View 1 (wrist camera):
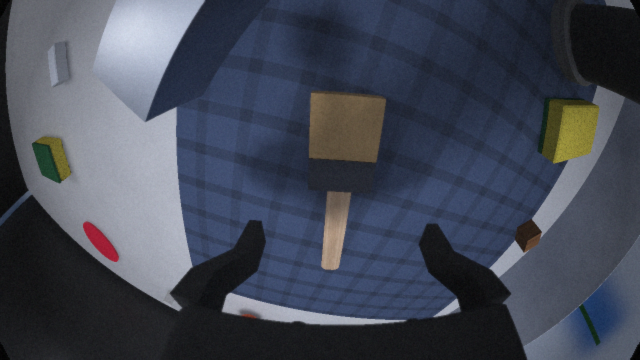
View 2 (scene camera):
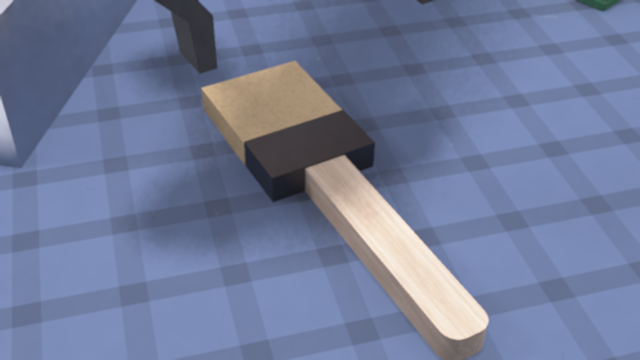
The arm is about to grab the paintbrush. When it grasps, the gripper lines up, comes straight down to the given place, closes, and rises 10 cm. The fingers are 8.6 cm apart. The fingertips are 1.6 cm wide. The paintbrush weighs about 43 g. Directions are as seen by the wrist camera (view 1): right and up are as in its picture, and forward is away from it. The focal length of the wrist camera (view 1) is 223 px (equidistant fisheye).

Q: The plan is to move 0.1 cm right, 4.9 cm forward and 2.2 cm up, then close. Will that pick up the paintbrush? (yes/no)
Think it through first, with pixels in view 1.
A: Open fingertips: (280, 187) and (396, 190)
Their height above the table: 1.6 cm
Way in: clear.
Between the pads: nothing. They close 0.3 cm short of it.
Answer: no
